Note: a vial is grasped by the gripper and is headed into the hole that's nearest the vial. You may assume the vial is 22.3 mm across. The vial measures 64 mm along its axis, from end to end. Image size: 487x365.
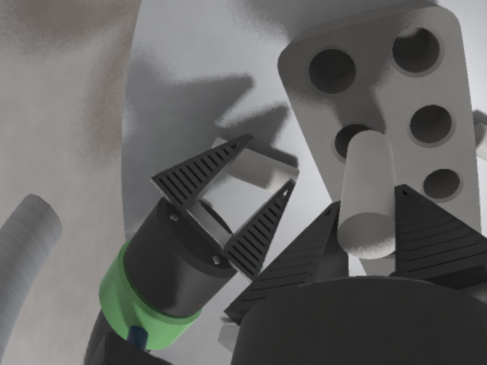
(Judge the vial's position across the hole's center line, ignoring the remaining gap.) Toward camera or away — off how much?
3.4 mm toward the camera.
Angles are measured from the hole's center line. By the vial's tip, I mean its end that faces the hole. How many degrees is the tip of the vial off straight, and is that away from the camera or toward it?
3°, away from the camera
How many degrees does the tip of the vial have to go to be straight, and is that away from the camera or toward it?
3°, toward the camera
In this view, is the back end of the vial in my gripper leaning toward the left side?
Yes
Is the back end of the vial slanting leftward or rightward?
It slants leftward.
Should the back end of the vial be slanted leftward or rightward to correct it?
It should be slanted rightward.
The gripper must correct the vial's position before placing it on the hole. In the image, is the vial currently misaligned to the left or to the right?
To the right
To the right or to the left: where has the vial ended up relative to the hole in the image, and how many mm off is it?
To the right, 7.3 mm
